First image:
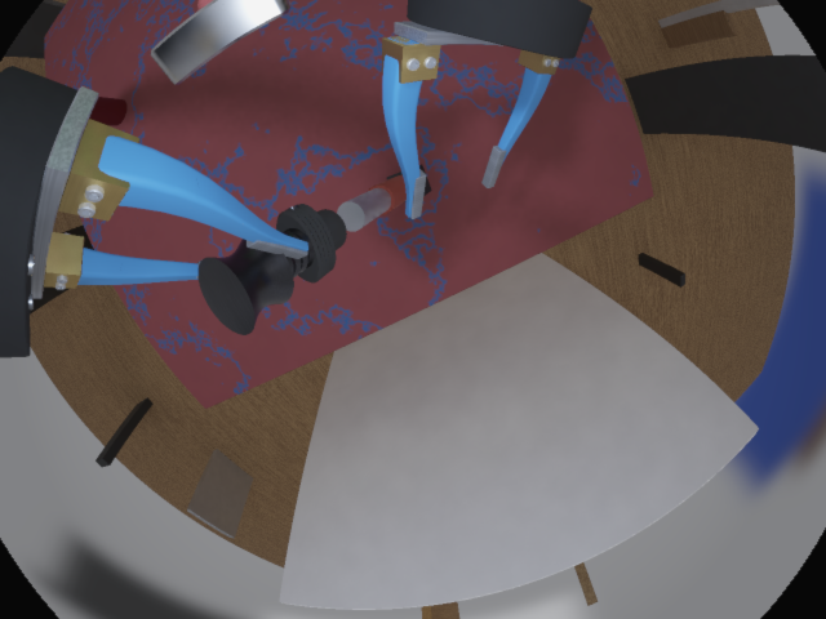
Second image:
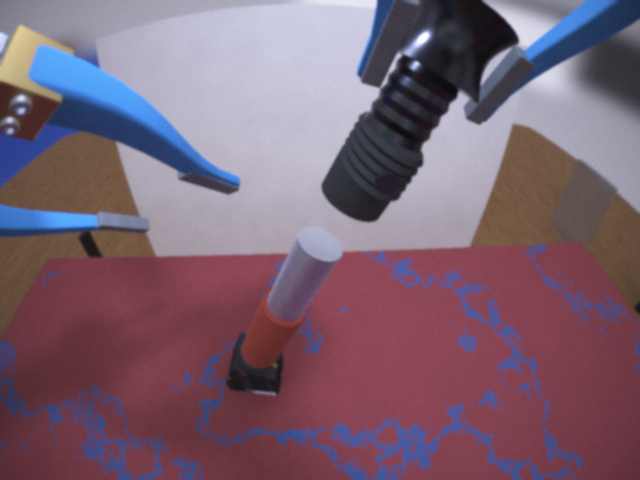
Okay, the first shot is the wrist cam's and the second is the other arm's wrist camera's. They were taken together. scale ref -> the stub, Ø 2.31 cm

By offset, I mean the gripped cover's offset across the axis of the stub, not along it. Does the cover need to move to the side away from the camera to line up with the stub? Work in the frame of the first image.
No
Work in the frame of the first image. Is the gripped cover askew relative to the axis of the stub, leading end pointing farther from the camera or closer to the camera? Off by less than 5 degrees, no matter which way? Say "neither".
neither
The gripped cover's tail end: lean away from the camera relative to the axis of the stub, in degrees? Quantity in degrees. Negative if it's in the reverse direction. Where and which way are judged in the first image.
2
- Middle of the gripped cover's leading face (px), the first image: [328, 229]
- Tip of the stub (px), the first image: [350, 216]
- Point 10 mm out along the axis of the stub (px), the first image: [343, 220]
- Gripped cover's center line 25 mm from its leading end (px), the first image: [305, 243]
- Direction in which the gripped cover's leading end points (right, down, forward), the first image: [0.32, -0.50, 0.80]
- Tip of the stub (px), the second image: [320, 243]
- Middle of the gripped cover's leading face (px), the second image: [351, 199]
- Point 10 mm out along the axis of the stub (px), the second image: [329, 227]
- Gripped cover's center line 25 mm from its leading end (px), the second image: [381, 151]
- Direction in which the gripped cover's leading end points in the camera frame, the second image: [-0.42, 0.67, 0.61]
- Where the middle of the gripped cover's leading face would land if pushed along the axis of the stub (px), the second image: [325, 244]
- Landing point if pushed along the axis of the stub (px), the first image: [348, 217]
